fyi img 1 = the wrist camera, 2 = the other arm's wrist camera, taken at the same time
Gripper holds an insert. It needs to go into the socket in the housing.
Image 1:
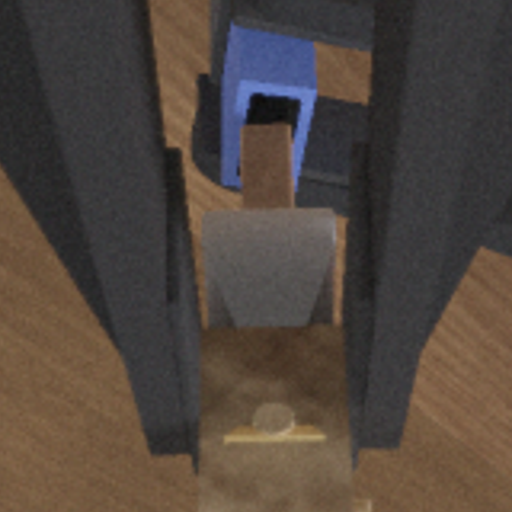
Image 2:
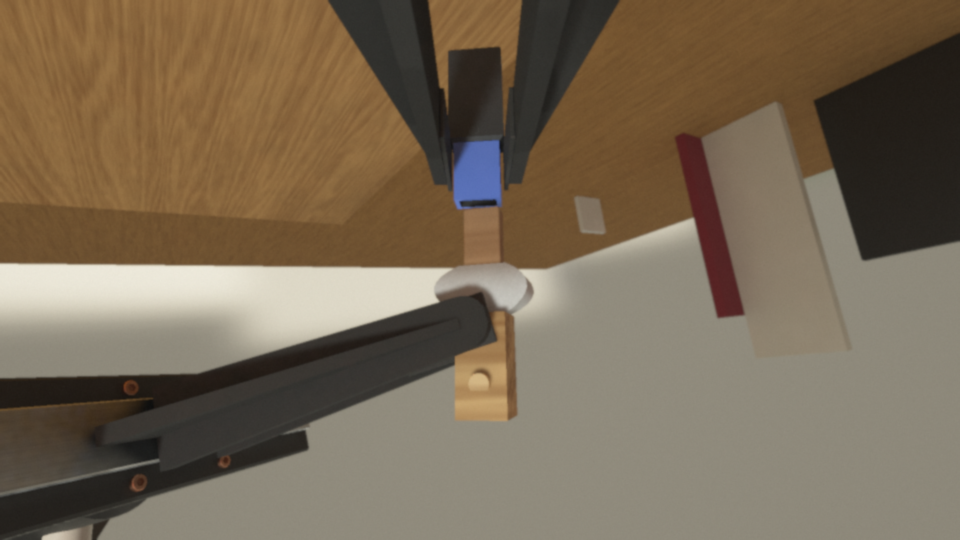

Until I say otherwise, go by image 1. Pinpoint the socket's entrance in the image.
[268, 138]
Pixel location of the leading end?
[266, 164]
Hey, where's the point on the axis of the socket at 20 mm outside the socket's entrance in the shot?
[272, 258]
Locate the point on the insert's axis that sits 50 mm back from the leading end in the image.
[276, 498]
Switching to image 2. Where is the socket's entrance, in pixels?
[478, 203]
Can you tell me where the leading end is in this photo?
[483, 211]
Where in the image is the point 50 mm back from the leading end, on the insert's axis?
[486, 368]
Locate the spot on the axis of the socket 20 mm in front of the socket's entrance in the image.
[479, 263]
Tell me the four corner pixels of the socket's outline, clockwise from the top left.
[458, 200], [496, 199], [497, 205], [461, 207]
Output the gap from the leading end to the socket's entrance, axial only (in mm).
2.7 mm
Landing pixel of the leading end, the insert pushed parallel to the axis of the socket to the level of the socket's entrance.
[483, 203]
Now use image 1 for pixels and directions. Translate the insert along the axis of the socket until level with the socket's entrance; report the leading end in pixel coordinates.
[266, 149]
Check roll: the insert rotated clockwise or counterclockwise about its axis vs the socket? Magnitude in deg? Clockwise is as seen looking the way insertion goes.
Counterclockwise, 10°
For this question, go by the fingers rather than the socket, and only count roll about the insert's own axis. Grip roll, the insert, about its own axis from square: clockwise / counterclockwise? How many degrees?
0°
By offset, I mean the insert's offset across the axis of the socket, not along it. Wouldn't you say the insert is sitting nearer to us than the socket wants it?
No
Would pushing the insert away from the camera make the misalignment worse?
Yes
